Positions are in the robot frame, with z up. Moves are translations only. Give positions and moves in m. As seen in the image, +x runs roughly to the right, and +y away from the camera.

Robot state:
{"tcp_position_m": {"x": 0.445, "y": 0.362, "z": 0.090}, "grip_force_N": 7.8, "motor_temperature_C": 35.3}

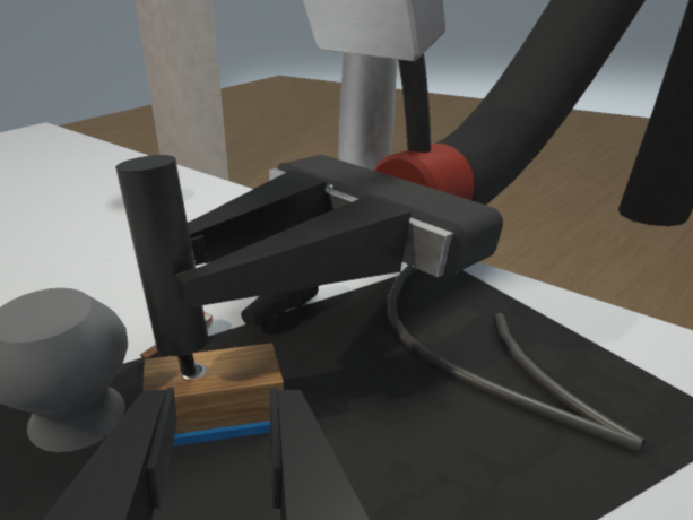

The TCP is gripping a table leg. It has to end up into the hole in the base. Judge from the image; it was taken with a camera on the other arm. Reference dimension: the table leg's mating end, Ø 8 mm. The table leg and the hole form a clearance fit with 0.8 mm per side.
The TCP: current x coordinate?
0.445 m

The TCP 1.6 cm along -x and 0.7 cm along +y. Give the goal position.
{"x": 0.429, "y": 0.369, "z": 0.090}
